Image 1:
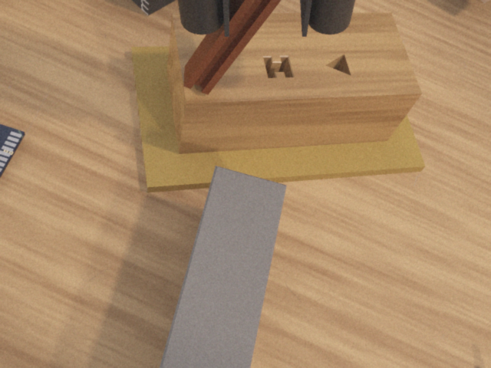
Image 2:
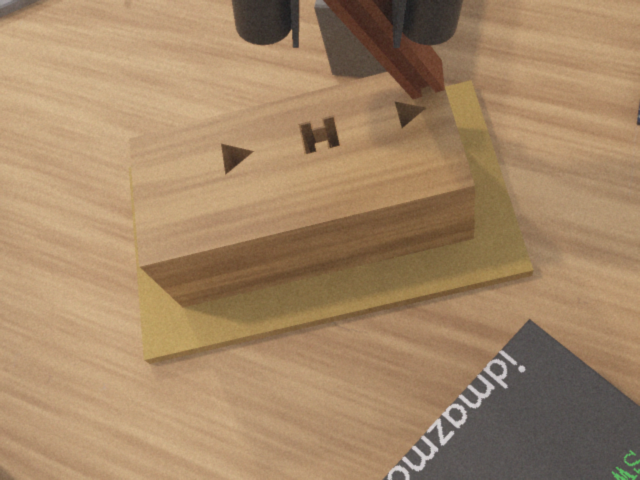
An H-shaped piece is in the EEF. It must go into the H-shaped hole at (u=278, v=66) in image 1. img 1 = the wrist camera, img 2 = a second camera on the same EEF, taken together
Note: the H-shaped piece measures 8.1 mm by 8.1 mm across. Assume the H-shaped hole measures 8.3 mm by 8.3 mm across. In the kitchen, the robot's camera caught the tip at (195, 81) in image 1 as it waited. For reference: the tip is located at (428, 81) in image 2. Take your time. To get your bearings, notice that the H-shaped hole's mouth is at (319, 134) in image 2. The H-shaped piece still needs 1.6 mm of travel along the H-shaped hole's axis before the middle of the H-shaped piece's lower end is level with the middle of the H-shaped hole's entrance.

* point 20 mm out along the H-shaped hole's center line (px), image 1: (293, 23)
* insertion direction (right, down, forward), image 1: [-0.18, 0.47, 0.87]
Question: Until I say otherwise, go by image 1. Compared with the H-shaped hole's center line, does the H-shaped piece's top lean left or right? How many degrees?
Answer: 19° right
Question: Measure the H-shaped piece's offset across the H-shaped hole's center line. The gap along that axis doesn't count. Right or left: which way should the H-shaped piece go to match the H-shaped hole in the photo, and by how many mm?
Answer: Right, 23.9 mm
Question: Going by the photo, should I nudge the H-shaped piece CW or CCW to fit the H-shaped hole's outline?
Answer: Nudge it 10° CCW.
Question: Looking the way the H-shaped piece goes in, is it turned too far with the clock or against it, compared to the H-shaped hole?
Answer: With it
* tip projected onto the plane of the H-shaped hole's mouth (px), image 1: (194, 84)
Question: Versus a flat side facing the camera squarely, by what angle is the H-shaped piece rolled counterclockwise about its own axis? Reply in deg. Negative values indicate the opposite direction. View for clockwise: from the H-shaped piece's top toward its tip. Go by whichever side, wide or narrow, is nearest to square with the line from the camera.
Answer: 25
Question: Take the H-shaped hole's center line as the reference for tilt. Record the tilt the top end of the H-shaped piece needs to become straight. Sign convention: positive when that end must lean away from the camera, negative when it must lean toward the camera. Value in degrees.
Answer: -8°
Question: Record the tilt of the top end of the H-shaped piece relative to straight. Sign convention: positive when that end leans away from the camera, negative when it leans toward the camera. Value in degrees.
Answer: 8°
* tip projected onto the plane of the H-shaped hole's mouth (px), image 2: (428, 85)
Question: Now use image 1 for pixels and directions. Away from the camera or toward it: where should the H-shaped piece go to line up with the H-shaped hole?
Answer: Away from it
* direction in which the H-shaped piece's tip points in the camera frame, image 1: [-0.50, 0.47, 0.73]
